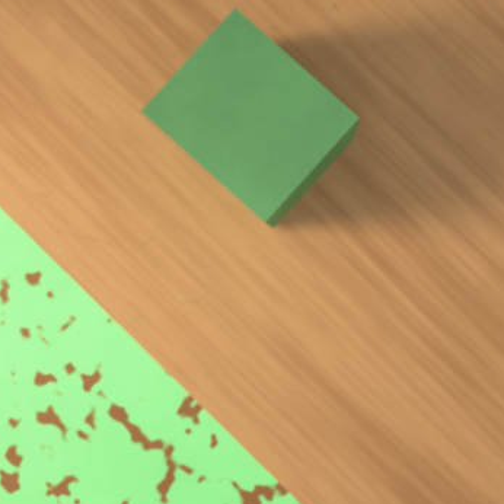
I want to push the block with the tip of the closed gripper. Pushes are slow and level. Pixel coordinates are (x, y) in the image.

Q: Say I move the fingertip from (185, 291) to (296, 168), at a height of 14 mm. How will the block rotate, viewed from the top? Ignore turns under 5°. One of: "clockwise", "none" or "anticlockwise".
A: anticlockwise
